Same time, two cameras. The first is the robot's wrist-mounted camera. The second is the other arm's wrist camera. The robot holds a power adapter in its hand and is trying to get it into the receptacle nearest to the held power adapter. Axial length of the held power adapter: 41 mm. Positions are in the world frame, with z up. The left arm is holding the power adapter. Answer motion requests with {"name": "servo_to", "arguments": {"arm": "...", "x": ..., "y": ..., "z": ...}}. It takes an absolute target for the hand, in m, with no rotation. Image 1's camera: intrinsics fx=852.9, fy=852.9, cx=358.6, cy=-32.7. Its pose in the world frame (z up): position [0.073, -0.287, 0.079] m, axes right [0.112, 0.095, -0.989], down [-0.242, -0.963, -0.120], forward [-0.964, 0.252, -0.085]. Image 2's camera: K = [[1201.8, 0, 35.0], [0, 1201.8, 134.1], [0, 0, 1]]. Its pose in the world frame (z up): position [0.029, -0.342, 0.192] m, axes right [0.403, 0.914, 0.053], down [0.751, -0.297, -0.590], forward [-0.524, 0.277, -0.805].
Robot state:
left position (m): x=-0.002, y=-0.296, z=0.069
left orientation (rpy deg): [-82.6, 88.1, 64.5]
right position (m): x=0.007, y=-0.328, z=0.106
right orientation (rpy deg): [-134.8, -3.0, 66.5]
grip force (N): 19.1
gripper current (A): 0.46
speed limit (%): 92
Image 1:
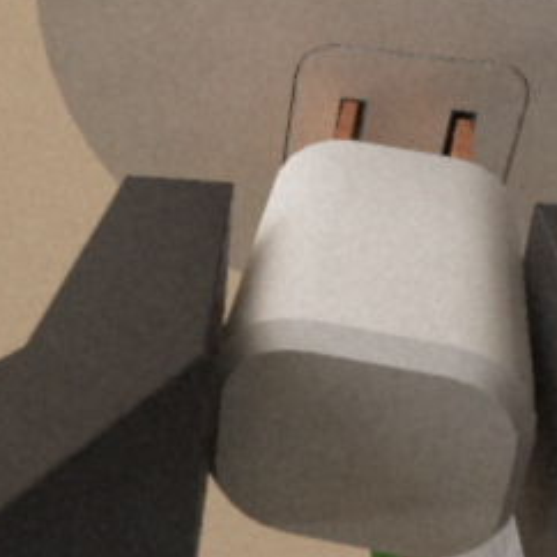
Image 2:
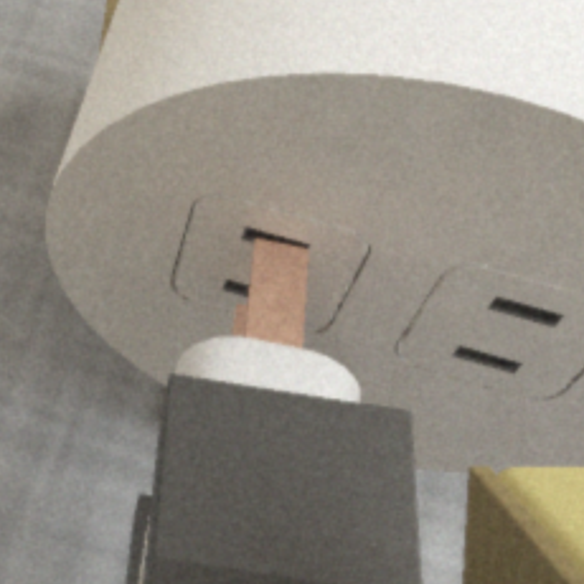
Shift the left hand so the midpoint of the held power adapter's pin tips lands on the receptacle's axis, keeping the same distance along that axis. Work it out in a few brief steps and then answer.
Now at x=-0.002, y=-0.296, z=0.069
Move by x=-0.001, y=-0.001, z=0.000
x: -0.002 - 0.001 = -0.003
y: -0.296 - 0.001 = -0.297
z: 0.069 + 0.000 = 0.069
Answer: {"name": "servo_to", "arguments": {"arm": "left", "x": -0.003, "y": -0.297, "z": 0.069}}

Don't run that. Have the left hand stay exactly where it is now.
{"name": "servo_to", "arguments": {"arm": "left", "x": -0.002, "y": -0.296, "z": 0.069}}
